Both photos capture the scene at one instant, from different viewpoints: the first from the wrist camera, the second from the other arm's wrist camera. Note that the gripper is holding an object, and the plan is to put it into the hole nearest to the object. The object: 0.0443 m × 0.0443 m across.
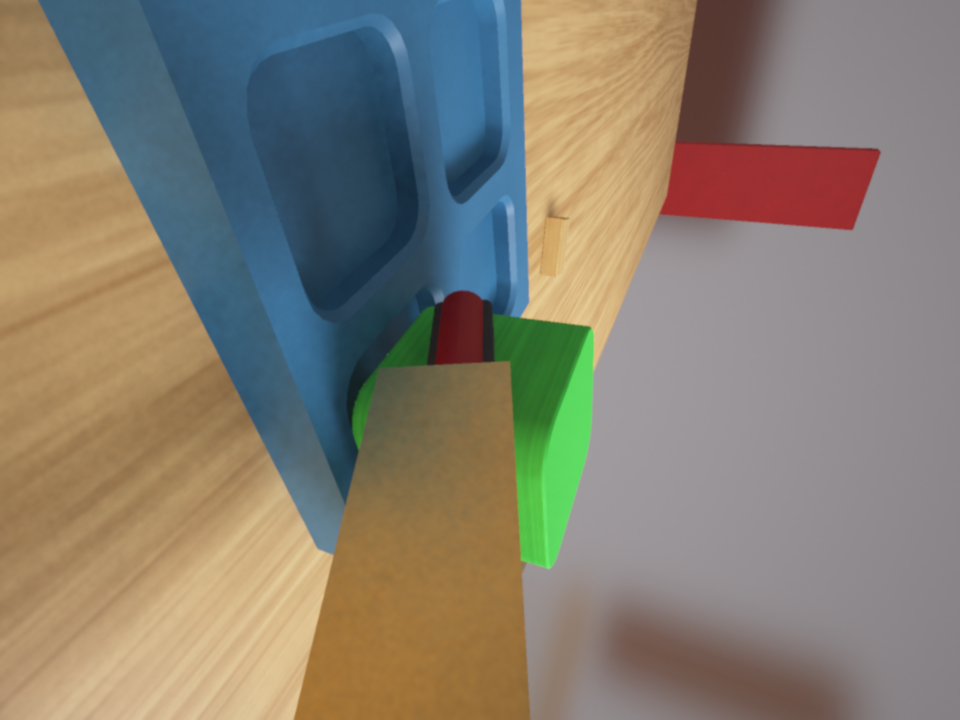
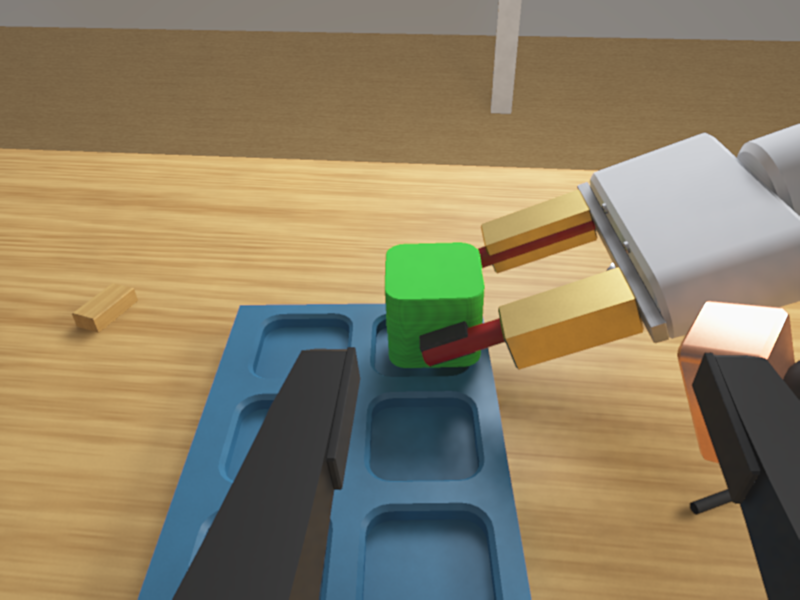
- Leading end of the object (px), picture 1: [412, 412]
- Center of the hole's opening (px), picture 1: [412, 392]
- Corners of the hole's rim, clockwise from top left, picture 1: [437, 277], [456, 398], [385, 511], [343, 384]
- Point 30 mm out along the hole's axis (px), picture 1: [518, 417]
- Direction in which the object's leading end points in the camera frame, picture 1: [-0.93, -0.15, 0.35]
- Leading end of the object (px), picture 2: [433, 336]
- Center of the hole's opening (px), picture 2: [420, 342]
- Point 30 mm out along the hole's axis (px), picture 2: [420, 294]
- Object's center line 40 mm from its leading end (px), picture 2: [433, 271]
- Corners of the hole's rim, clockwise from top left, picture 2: [376, 314], [461, 313], [468, 373], [373, 374]
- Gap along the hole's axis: 4 mm
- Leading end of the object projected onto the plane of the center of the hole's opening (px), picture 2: [433, 342]
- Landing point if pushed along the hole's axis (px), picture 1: [399, 409]
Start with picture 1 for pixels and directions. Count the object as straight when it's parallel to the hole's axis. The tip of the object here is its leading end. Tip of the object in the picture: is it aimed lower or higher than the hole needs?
lower
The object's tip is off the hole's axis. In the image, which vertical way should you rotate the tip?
Up
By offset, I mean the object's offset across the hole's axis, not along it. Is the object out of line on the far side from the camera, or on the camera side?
On the camera side, 5 mm.
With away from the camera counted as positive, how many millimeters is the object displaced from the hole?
-5 mm
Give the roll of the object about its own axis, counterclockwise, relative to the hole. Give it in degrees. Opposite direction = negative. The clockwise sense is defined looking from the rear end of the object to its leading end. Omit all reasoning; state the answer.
0
